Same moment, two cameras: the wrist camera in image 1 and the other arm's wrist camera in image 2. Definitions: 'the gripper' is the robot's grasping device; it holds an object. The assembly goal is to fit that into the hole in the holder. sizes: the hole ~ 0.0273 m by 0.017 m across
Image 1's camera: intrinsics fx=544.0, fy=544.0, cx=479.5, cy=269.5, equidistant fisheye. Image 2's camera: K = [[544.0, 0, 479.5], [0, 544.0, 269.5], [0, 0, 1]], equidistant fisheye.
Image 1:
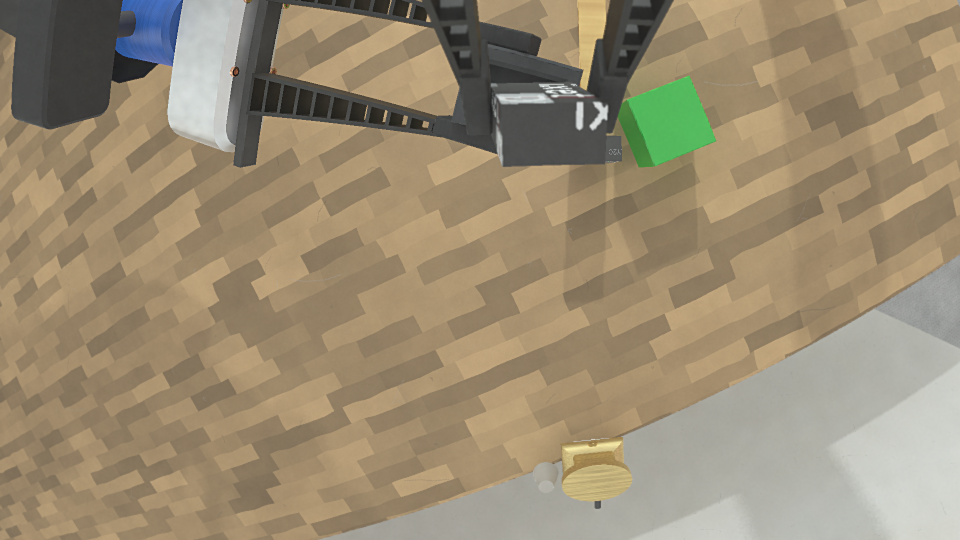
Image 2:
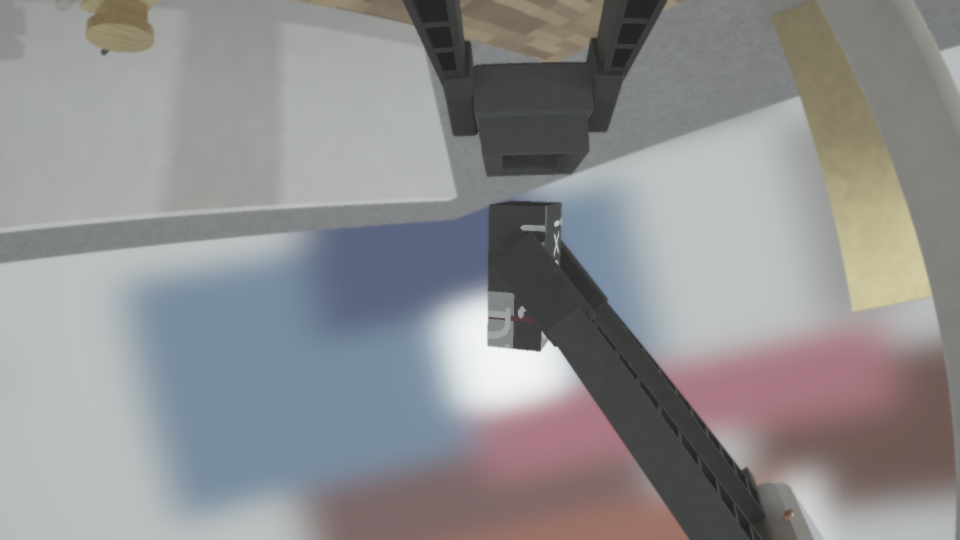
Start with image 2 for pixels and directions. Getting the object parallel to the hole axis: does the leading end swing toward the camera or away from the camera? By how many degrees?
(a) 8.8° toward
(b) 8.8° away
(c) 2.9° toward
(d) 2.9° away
b

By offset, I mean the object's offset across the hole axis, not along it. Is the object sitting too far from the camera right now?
Yes

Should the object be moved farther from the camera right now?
No

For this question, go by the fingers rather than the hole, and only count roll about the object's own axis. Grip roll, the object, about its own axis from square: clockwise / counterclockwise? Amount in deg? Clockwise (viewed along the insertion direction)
0.7° clockwise

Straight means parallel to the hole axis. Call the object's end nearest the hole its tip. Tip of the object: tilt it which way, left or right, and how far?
3.4° to the left

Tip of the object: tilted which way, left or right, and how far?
3.4° to the right

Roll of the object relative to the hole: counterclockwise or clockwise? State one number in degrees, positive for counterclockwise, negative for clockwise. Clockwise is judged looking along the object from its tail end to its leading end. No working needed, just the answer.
15.7

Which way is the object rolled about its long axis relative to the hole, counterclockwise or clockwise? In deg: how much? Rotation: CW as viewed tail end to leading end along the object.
15.7° counterclockwise
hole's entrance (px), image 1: (516, 96)
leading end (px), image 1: (531, 107)
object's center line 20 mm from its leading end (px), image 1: (541, 118)
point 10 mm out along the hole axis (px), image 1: (515, 98)
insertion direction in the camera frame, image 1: [0.08, -0.36, 0.93]
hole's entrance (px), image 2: (532, 165)
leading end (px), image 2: (527, 203)
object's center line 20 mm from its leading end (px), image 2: (526, 270)
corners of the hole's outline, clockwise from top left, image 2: (502, 156), (567, 155), (557, 172), (502, 173)
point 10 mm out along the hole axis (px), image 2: (533, 199)
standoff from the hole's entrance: 10 mm
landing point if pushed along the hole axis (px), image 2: (526, 168)
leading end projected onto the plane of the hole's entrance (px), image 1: (530, 105)
